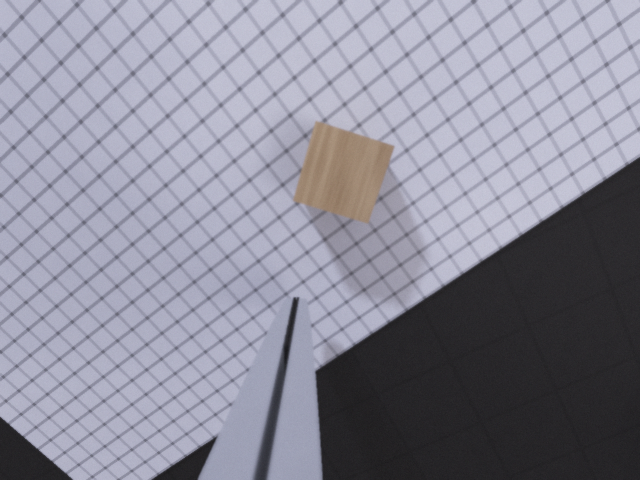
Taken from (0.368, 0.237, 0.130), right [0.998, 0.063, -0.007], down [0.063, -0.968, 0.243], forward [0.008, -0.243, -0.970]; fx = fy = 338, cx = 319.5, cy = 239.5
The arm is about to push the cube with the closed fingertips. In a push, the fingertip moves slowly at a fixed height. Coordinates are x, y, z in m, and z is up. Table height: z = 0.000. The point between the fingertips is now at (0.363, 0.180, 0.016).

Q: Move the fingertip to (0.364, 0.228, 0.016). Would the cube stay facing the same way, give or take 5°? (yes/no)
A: no
